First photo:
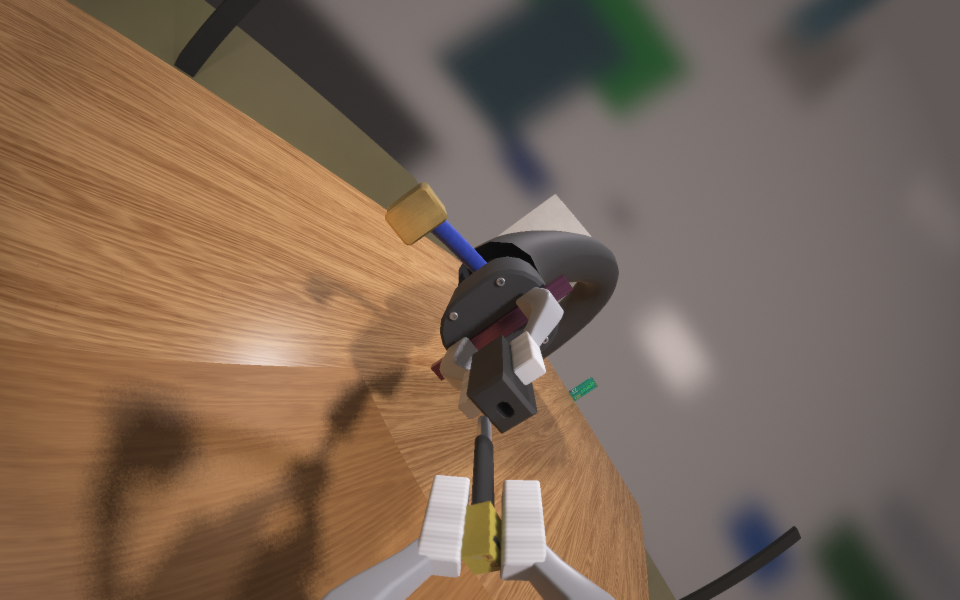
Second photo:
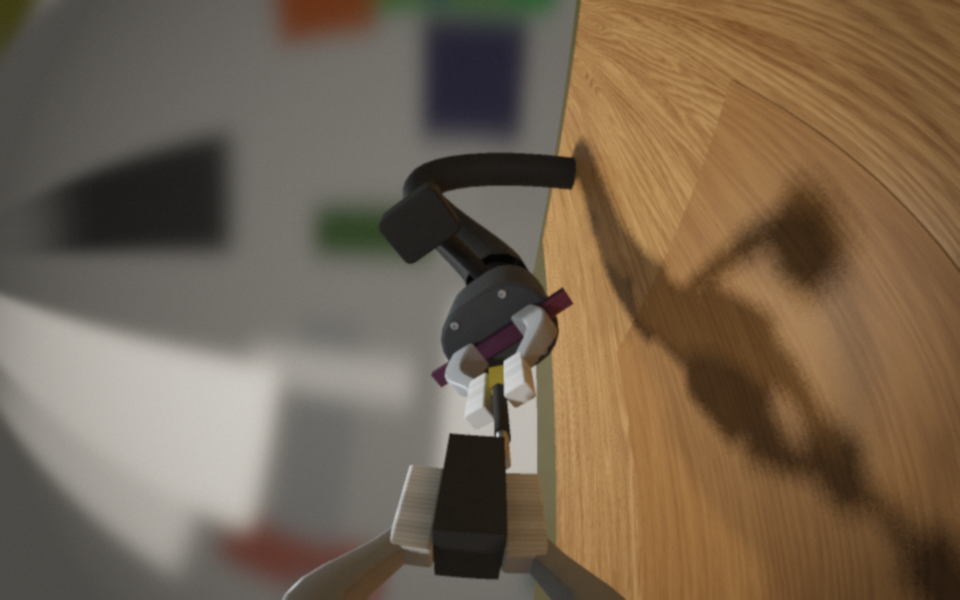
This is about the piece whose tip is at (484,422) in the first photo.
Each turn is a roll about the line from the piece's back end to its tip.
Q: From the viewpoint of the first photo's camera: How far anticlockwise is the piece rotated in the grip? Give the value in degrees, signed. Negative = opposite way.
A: 23
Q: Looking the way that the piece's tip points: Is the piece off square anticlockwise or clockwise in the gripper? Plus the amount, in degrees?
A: anticlockwise, 23°
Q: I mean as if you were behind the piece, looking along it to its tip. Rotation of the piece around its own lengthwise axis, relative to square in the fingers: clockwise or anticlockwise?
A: anticlockwise
